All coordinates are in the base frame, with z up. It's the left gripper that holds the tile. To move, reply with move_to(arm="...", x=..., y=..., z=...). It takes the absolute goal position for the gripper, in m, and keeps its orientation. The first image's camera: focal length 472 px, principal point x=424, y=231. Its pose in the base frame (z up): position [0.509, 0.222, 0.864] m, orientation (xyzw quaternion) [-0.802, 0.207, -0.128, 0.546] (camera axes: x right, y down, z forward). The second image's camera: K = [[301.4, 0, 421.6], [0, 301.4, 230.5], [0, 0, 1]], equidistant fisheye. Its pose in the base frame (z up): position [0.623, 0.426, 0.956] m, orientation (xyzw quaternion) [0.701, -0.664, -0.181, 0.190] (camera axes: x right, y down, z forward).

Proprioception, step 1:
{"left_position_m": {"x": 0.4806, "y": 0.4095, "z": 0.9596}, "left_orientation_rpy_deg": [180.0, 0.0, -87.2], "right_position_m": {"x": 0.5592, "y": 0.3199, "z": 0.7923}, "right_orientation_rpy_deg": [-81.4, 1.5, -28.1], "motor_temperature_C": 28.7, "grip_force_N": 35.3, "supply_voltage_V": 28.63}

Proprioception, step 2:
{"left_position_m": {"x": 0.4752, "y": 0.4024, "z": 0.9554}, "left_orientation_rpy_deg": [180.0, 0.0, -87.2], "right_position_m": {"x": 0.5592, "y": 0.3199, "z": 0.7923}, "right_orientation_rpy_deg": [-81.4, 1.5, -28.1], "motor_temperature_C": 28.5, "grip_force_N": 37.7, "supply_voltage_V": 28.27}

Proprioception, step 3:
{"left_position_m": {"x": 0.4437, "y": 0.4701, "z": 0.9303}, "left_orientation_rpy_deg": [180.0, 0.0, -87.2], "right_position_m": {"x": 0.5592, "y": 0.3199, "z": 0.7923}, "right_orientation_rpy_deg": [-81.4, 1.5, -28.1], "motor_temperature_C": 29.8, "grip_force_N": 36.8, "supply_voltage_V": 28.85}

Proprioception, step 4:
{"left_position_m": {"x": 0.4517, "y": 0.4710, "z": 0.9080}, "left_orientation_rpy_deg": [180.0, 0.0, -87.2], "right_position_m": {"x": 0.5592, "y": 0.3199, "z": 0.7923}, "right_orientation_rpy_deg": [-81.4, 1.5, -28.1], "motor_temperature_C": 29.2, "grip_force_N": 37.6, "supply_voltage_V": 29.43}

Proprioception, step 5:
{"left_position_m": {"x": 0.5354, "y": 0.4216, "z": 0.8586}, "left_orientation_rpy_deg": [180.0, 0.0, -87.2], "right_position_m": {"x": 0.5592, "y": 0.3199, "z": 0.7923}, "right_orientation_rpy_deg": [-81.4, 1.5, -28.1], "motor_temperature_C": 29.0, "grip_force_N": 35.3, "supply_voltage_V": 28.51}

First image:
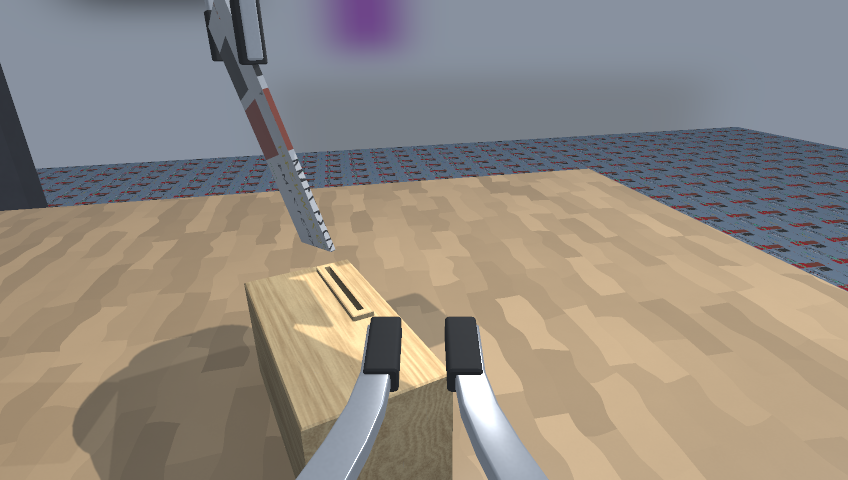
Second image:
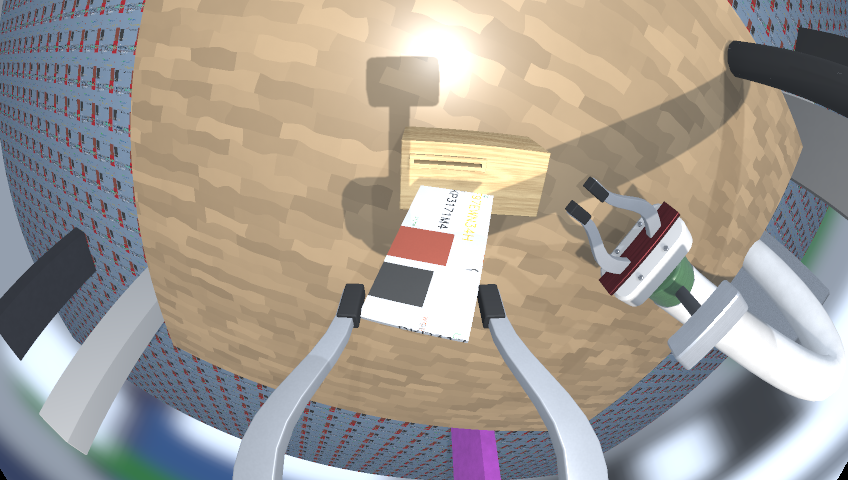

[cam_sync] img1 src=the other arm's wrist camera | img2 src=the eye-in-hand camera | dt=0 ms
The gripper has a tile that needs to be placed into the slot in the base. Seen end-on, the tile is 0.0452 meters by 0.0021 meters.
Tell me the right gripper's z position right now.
0.7923 m
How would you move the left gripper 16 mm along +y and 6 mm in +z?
move_to(arm="left", x=0.5354, y=0.4376, z=0.8646)
